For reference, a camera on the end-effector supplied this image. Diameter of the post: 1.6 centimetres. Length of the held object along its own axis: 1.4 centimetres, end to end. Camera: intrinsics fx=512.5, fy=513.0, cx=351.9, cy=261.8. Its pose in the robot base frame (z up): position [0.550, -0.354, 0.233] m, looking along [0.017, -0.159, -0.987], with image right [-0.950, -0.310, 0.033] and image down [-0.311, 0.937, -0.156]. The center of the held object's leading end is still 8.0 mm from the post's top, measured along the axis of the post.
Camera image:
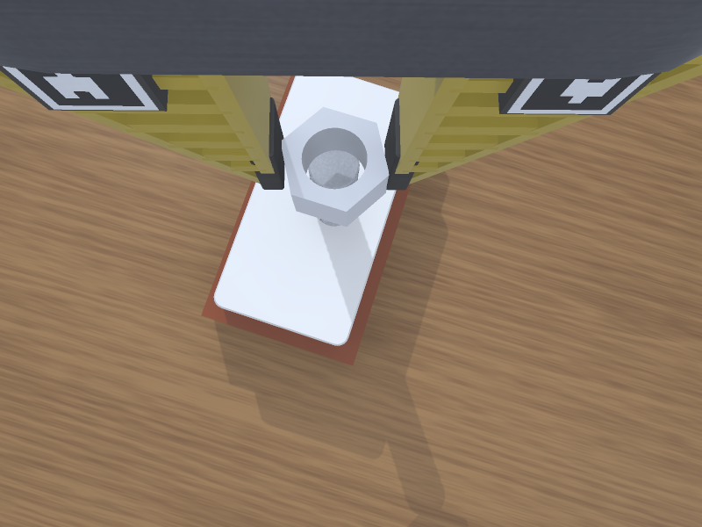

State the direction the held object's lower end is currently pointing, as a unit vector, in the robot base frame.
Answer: [-0.05, 0.05, -1.00]
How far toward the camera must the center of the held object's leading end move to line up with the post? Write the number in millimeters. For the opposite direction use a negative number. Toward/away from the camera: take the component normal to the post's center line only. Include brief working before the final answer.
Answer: Lower end at (335, 178), post at (333, 164)
Gap along the axis ≈ 8.0 mm
Pushed straight on, it lands at (335, 186)
Its miss has a component of 22.2 px toward the camera
Scale that way ≈ 3.21 px/mm
Offset = 22.2 / 3.21 = 6.9 mm
Answer: -6.9
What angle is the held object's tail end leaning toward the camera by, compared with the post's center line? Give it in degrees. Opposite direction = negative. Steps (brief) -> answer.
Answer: Lower end at (335, 178)
10 mm back along its center line: (334, 163)
If it were straight, that would be at (335, 166)
The difference has a component of 2.3 px away from the camera
At about 3.63 px/mm, that's 2.3 / 3.63 = 0.6 mm
Its tail end leans asin(0.6 / 10) = 3° that way, so its lower end points toward the camera
Answer: -3
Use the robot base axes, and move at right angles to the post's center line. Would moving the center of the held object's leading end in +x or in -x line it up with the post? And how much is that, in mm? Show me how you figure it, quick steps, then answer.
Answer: Move right ≈ -0.6 mm, along [-0.95, -0.32, 0.00]
Move away from the camera ≈ 6.9 mm, along [0.32, -0.95, 0.00]
x: -0.6 × -0.95 + 6.9 × 0.32 = 2.8 mm
Answer: +x, 2.8 mm
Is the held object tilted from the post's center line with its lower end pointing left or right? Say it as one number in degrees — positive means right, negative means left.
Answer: 2
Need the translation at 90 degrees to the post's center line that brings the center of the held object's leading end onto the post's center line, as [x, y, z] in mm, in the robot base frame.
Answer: [2.7, -6.4, 0.0]
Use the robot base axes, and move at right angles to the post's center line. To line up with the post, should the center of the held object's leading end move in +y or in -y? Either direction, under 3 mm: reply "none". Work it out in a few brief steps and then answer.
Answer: Move right ≈ -0.6 mm, along [-0.95, -0.32, 0.00]
Move away from the camera ≈ 6.9 mm, along [0.32, -0.95, 0.00]
y: -0.6 × -0.32 + 6.9 × -0.95 = -6.4 mm
Answer: -y
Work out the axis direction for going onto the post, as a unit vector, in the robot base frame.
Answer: [0.00, 0.00, -1.00]
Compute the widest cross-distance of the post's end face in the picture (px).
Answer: 48 px
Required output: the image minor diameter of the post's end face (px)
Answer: 46 px
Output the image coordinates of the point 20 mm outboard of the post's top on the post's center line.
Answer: (333, 138)
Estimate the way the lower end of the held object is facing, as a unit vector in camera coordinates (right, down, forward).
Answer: [-0.01, 0.22, 0.98]
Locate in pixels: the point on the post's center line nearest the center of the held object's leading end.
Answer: (333, 154)
